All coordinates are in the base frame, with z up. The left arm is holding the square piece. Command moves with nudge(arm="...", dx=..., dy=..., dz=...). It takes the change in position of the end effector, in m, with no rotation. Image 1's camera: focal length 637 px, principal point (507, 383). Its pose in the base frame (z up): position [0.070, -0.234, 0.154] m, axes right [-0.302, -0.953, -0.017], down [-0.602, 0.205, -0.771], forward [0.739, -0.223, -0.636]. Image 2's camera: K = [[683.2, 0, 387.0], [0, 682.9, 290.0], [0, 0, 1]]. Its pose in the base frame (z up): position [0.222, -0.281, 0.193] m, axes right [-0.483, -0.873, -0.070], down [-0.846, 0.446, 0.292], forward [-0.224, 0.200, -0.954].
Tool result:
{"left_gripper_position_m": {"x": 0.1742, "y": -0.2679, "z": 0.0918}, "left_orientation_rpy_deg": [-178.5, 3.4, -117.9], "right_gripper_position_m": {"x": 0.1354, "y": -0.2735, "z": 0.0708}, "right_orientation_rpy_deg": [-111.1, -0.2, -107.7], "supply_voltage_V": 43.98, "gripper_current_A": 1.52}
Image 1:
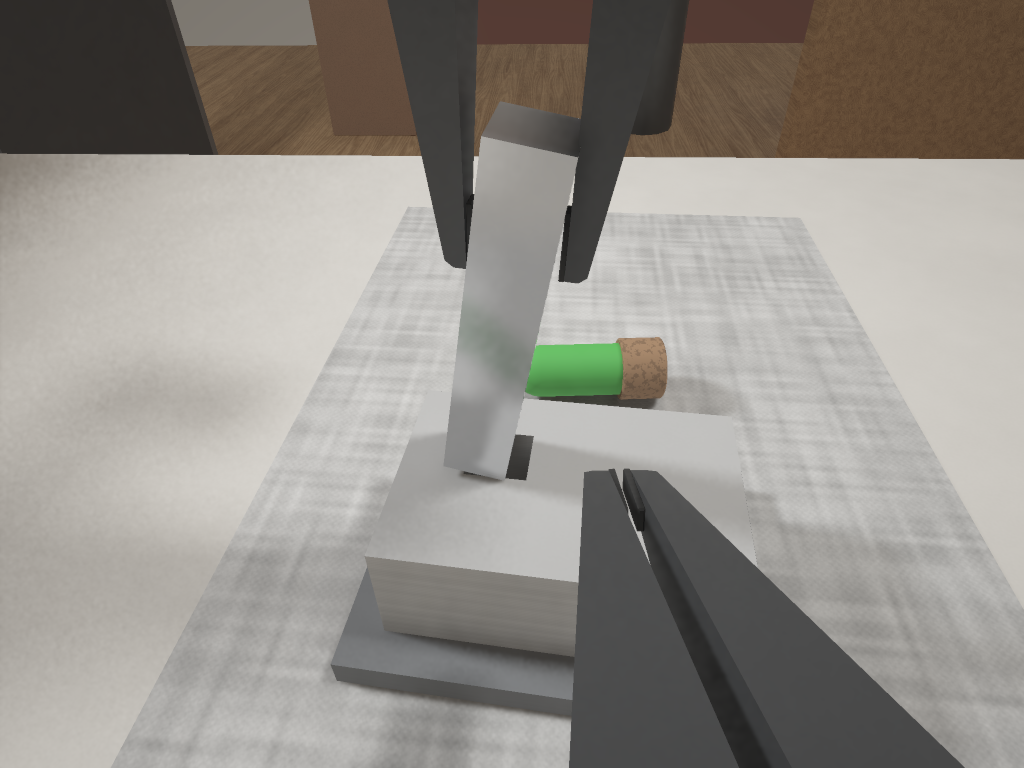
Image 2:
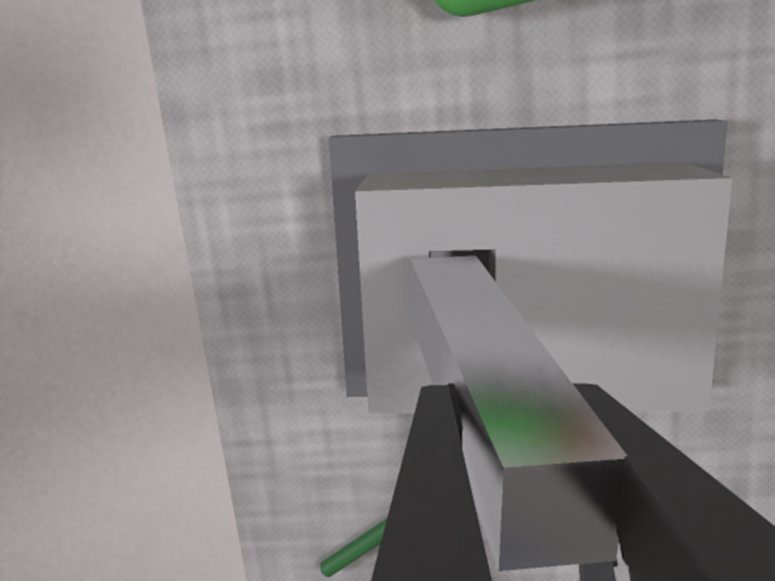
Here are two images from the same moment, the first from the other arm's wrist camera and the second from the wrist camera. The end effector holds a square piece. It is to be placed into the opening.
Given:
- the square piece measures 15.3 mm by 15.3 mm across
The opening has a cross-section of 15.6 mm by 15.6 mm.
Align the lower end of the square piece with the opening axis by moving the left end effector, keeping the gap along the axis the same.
nudge(arm="left", dx=-0.0012, dy=-0.0046, dz=0.0000)
